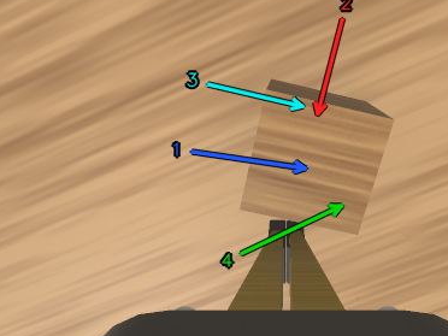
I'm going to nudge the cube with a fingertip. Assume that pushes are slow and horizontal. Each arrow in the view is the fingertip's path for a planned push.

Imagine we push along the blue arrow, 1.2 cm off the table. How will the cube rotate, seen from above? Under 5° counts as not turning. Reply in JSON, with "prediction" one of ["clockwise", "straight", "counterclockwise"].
{"prediction": "counterclockwise"}
